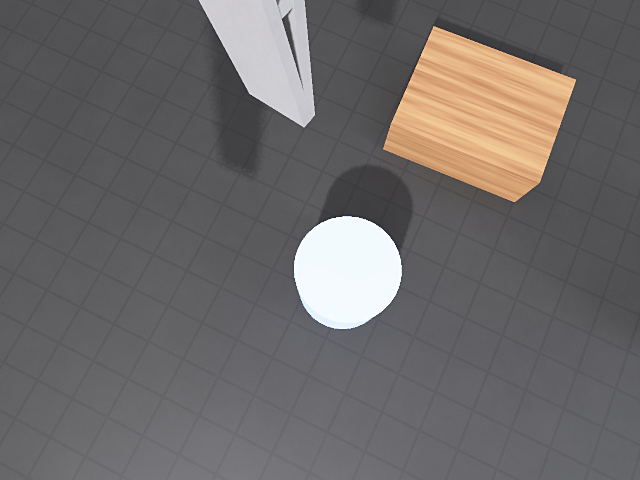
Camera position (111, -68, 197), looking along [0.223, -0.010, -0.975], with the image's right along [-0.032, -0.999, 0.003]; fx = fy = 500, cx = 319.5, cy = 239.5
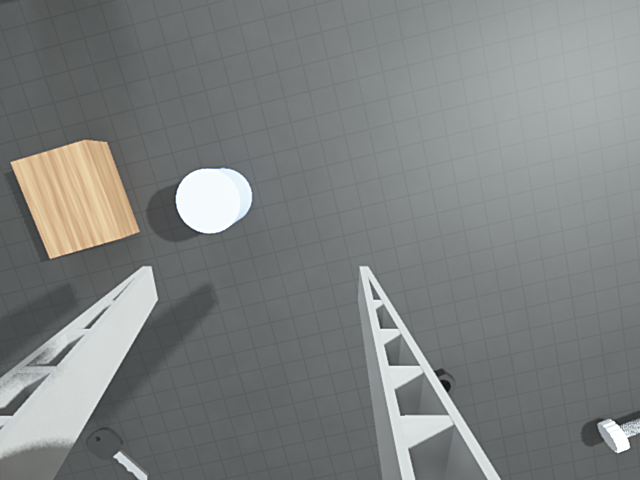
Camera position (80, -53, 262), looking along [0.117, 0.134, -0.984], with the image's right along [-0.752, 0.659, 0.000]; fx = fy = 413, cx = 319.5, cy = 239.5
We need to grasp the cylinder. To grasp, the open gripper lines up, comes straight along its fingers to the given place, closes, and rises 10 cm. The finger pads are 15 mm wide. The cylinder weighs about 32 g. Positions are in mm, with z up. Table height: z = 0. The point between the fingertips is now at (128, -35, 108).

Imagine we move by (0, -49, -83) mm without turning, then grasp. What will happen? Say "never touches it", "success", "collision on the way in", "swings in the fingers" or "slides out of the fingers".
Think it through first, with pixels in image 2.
Open fingertips: (151, 180) and (290, 180)
Their height above the table: 25 mm
Way in: clear.
The fingers overlap it by 16 mm from their tips.
Width at the pads: 34 mm
Once gripped, the pads press on it head-on.
Weight: about 32 g
Center of mass: (217, 198)
The pads can hold that.
Answer: success
